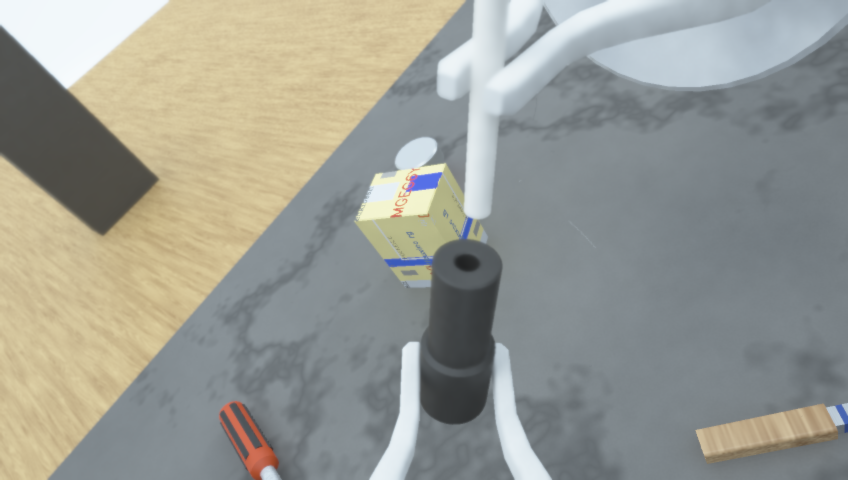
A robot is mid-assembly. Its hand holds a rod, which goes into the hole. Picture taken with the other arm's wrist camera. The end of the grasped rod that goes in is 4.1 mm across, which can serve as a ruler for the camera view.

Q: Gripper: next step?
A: Tilt the rod's rear end 2 degrees right, pivoting on its tip. Move the rod 0.7 mm left and 4.0 mm to the far side. Then guide it straight in.
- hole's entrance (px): [467, 261]
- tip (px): [477, 210]
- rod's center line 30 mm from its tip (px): [490, 21]
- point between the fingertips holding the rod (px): [468, 93]
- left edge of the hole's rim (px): [454, 260]
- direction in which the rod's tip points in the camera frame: [0.01, 0.73, 0.68]
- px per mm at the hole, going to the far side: 4.0
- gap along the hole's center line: 15.6 mm
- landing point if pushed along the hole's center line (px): [469, 278]
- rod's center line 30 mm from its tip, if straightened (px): [499, 23]
